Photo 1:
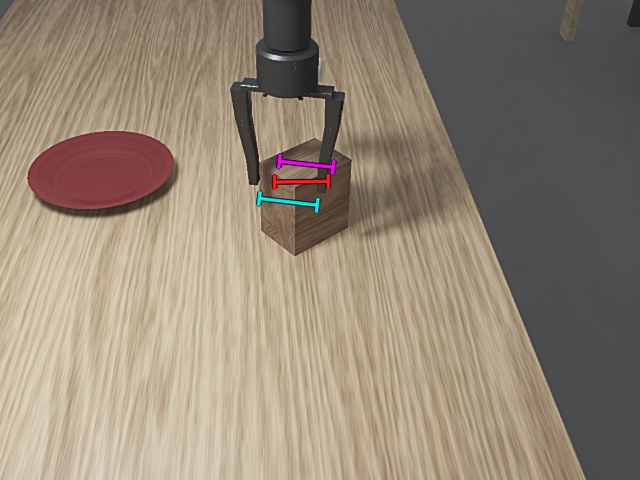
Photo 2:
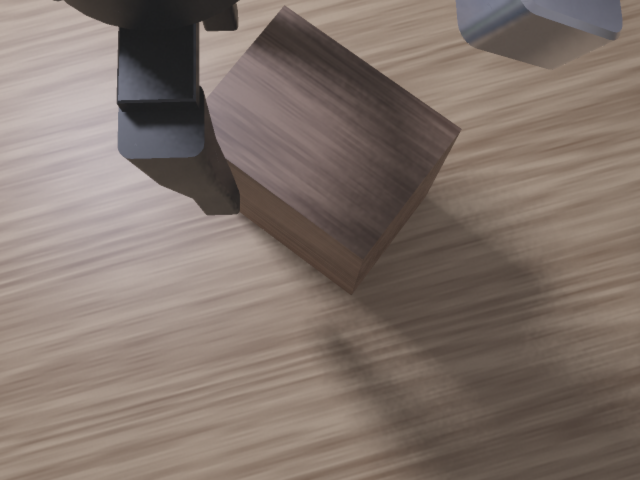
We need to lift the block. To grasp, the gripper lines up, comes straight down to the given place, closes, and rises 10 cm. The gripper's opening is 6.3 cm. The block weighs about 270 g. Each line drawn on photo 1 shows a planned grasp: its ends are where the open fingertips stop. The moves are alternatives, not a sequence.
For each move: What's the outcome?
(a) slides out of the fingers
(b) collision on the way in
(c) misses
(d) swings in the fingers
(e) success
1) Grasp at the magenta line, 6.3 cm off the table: a
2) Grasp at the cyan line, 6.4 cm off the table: a
